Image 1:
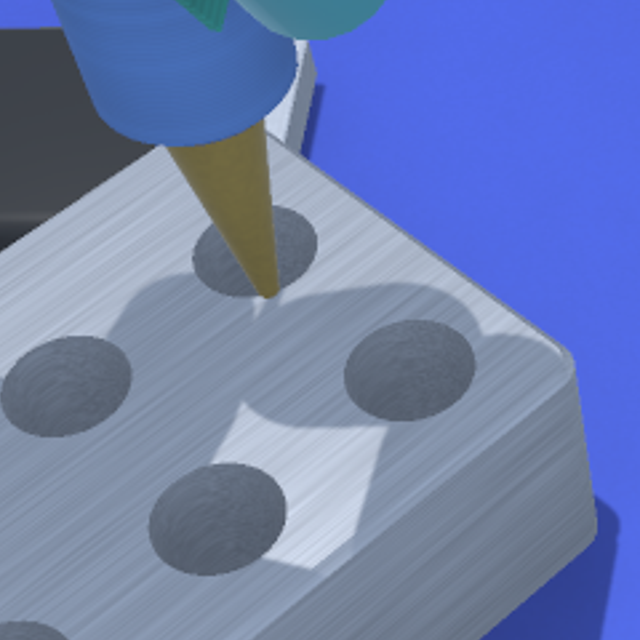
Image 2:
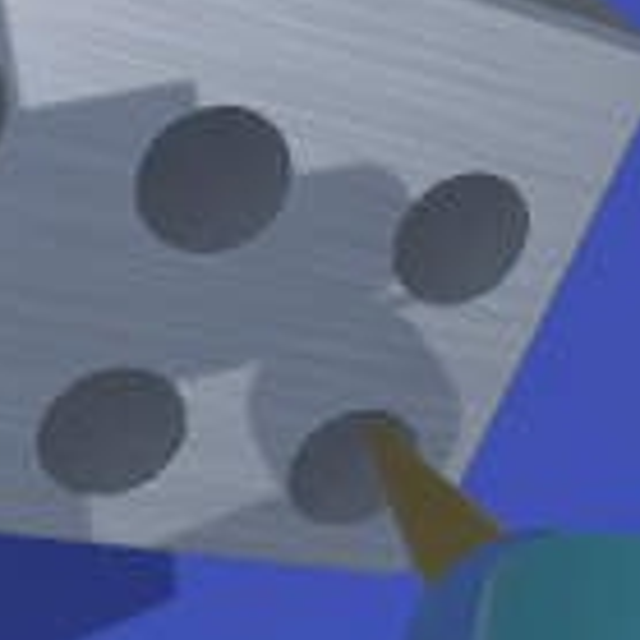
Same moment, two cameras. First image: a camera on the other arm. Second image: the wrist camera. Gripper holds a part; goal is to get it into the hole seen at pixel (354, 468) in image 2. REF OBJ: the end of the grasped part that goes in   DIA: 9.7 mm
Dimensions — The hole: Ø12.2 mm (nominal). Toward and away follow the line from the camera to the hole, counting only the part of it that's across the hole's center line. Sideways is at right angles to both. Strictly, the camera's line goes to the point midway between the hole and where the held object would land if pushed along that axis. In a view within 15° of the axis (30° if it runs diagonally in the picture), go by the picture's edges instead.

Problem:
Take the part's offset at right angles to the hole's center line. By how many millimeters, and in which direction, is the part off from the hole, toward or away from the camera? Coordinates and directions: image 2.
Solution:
10.7 mm toward the camera

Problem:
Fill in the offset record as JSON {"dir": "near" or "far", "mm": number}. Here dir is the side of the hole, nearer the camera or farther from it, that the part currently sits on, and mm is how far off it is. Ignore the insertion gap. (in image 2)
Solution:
{"dir": "near", "mm": 10.7}

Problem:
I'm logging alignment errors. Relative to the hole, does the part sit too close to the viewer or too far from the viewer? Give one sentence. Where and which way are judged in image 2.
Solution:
It sits too close to the viewer.
